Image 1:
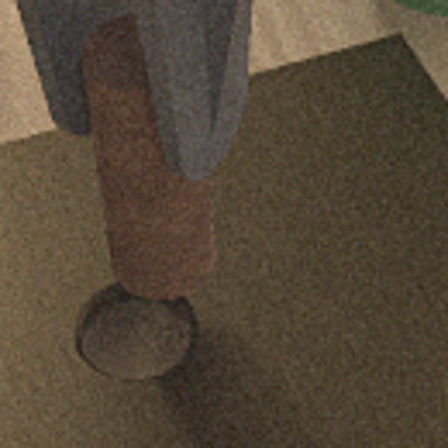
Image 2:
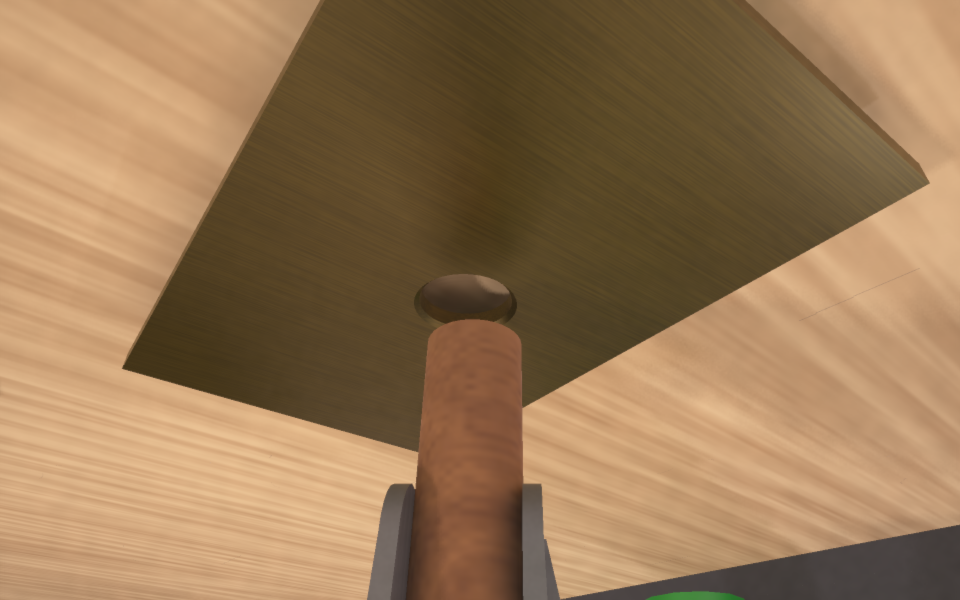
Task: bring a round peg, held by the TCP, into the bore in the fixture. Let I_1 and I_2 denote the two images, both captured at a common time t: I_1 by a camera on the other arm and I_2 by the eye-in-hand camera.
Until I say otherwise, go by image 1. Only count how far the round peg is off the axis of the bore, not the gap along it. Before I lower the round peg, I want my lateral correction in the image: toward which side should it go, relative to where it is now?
The left.
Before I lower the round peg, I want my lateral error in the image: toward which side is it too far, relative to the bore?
The right.
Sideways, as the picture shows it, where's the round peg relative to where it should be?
Too far right
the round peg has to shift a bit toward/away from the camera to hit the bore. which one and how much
toward, 3.3 mm
